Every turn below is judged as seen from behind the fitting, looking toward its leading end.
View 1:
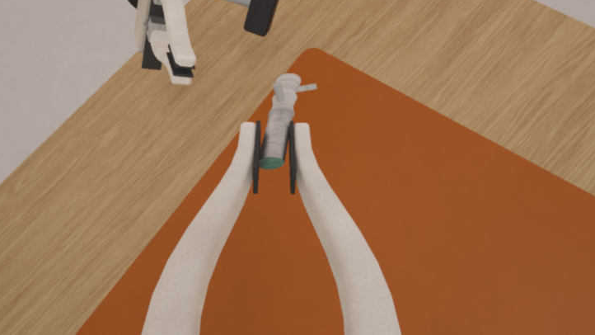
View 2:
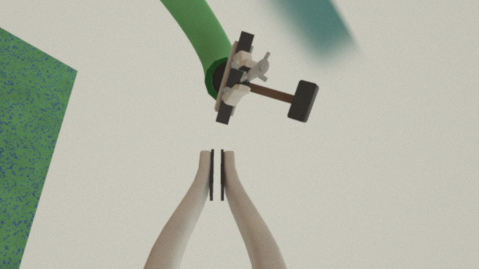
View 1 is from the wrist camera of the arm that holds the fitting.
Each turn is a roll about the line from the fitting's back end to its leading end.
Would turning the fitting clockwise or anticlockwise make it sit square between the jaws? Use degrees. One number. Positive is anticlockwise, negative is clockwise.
-16
